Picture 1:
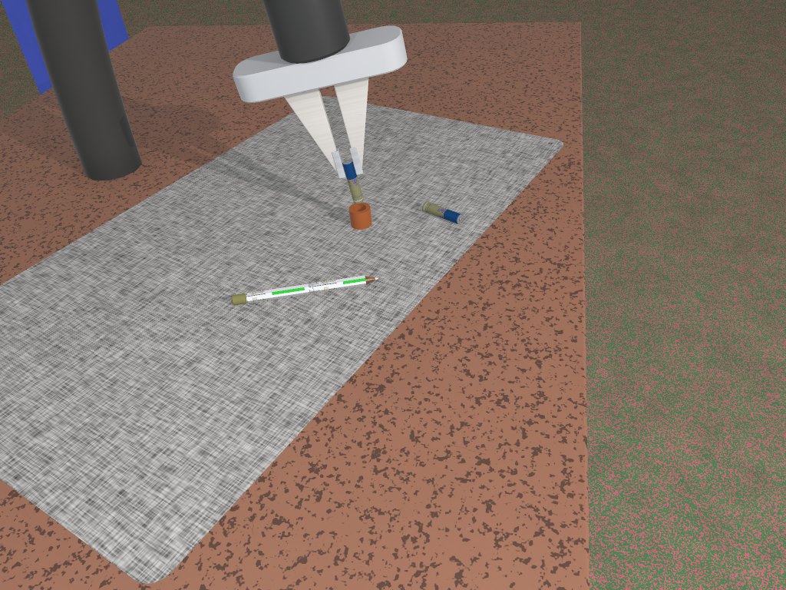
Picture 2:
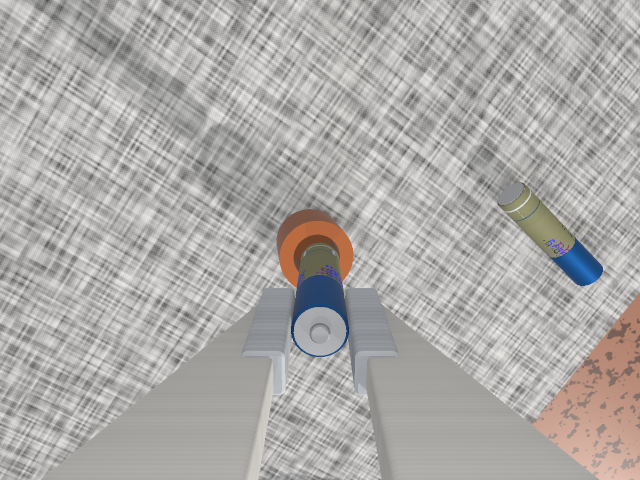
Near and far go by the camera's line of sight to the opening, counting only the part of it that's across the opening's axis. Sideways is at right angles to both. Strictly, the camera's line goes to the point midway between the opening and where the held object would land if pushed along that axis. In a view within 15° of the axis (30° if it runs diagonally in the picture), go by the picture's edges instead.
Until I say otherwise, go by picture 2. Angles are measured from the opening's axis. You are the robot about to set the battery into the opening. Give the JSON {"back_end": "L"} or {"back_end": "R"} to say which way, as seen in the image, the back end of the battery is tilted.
{"back_end": "L"}
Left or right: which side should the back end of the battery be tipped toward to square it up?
Right
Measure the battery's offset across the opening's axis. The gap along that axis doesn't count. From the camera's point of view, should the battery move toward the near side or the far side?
Toward the far side.
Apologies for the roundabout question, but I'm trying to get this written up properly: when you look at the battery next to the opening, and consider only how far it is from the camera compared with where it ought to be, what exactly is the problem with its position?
It's too close to the camera
